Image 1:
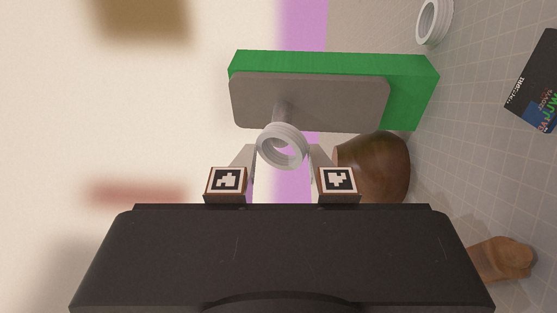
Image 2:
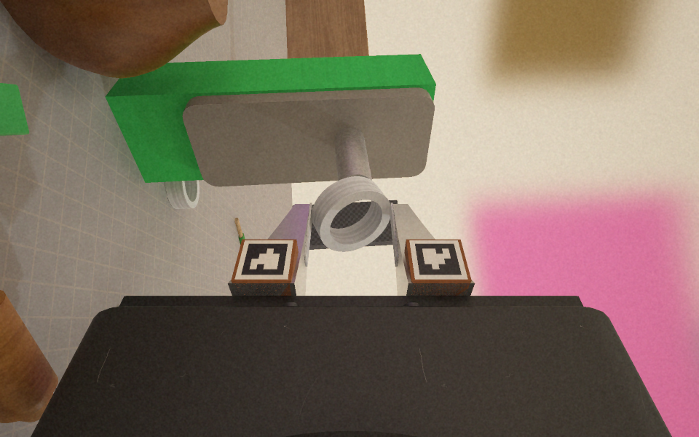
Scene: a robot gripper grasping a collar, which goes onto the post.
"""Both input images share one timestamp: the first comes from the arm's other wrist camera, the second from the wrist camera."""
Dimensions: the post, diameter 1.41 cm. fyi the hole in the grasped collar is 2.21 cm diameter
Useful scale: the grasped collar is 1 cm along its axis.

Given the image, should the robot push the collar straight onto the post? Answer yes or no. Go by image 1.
No. Tilt the collar's tail end 19° to the right and 3° nearer to the camera, pivoting on its leading end. Shift the collar 4 mm to the left and 5 mm further from the camera. Then push it straight on.
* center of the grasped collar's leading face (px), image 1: [285, 141]
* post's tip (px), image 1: [279, 139]
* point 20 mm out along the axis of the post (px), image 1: [276, 162]
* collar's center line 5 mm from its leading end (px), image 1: [281, 146]
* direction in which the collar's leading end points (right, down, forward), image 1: [0.40, -0.66, 0.64]
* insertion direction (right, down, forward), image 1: [0.08, -0.70, 0.71]
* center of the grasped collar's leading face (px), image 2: [346, 207]
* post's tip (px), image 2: [355, 188]
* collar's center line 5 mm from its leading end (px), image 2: [351, 215]
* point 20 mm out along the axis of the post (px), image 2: [360, 222]
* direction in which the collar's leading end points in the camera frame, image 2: [-0.40, -0.63, 0.67]
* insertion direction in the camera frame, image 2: [-0.08, -0.70, 0.71]
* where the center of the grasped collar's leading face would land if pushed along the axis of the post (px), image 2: [345, 197]
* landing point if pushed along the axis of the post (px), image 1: [285, 134]

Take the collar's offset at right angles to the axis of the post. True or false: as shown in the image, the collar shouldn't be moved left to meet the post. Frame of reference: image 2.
True

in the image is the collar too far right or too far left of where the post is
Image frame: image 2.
too far left
